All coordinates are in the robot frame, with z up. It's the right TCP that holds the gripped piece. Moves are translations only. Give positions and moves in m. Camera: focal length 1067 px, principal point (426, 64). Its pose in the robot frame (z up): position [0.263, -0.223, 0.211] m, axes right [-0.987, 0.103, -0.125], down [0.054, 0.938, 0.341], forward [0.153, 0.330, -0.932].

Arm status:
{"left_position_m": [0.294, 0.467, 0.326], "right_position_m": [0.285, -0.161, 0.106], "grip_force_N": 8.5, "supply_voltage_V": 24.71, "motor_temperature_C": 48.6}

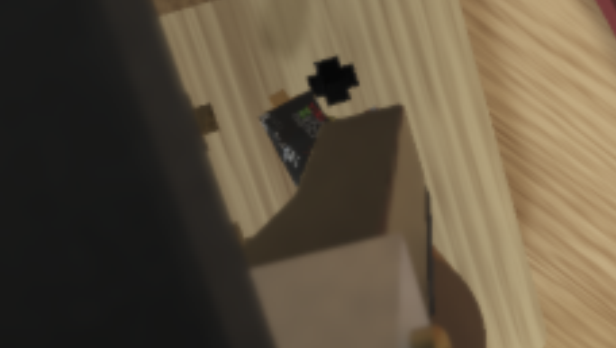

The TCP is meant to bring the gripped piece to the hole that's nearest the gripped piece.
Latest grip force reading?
8.5 N

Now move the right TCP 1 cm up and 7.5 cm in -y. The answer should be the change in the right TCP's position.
[0.000, -0.075, 0.010]

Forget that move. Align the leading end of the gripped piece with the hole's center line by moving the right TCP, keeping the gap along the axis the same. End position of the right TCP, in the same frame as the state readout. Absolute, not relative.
[0.276, -0.162, 0.103]
